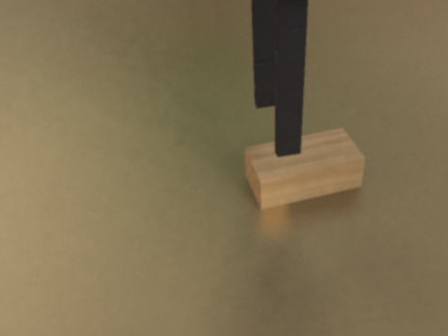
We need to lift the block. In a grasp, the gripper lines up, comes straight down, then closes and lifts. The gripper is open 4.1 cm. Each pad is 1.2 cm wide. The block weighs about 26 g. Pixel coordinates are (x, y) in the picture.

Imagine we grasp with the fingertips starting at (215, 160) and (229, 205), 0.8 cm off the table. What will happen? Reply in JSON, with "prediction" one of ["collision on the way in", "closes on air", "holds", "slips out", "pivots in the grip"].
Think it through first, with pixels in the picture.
Way in: clear.
Between the pads: nothing. They close 1.0 cm to the side of it.
Answer: {"prediction": "closes on air"}
